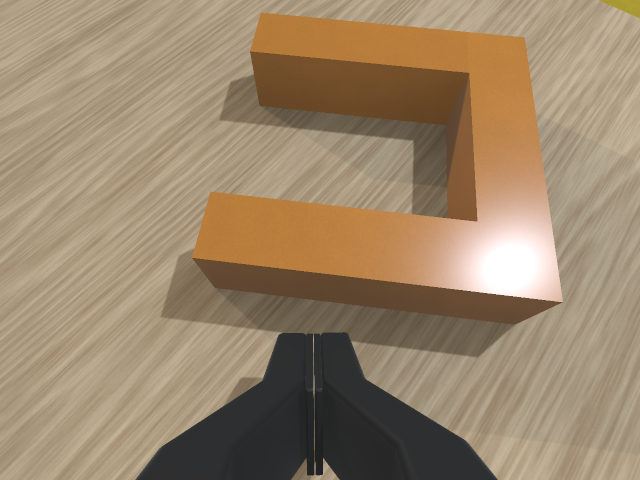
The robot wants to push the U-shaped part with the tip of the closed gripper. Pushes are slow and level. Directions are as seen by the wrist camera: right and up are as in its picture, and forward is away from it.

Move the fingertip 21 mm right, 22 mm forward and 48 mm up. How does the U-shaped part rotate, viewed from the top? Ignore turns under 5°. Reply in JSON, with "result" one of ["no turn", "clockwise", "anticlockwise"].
{"result": "no turn"}

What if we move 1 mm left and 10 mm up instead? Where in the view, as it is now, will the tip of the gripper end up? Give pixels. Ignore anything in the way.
[311, 332]
